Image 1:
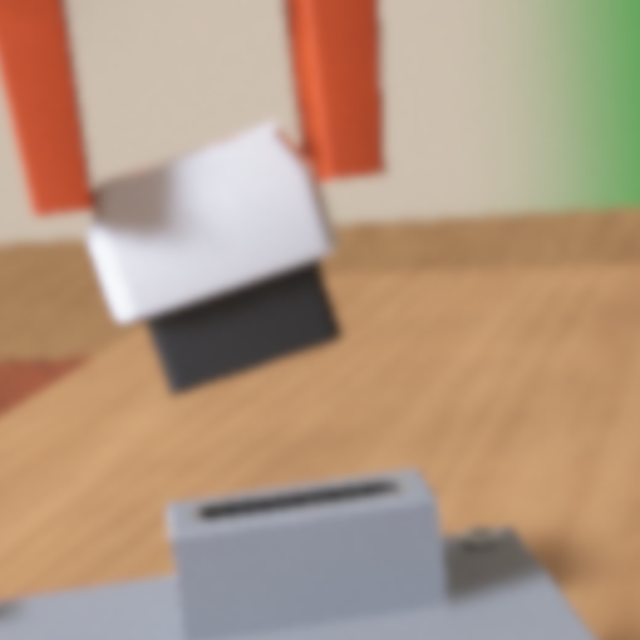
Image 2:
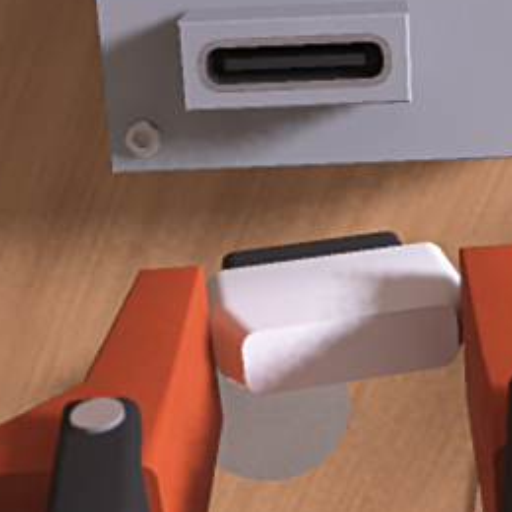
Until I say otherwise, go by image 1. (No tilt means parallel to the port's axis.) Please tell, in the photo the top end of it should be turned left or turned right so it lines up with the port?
right
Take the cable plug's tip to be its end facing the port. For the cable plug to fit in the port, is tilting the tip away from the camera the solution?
Yes
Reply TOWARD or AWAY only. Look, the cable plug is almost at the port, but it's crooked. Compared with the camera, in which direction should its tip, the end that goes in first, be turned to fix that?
AWAY
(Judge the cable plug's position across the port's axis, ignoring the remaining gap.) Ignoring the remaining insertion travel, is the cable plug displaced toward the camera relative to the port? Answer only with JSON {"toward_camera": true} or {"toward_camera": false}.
{"toward_camera": false}
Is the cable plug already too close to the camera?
No
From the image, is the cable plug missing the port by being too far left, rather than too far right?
Yes
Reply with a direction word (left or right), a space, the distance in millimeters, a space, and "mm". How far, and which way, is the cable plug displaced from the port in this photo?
left 3 mm
